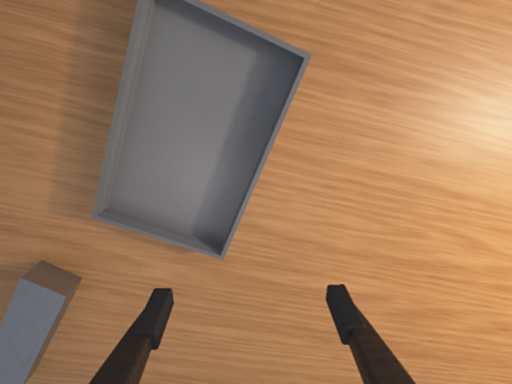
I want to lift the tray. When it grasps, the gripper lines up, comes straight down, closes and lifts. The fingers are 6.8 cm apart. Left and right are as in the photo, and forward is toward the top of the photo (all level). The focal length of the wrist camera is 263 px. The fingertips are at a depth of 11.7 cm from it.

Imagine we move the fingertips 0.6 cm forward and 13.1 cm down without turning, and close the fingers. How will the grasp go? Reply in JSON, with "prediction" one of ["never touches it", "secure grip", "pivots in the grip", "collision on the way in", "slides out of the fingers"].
{"prediction": "secure grip"}

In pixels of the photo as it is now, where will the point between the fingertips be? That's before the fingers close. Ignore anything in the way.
(249, 184)

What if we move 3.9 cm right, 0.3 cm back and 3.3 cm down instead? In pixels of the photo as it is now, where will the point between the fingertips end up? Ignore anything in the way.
(317, 255)

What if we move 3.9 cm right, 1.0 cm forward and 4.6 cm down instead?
(315, 223)
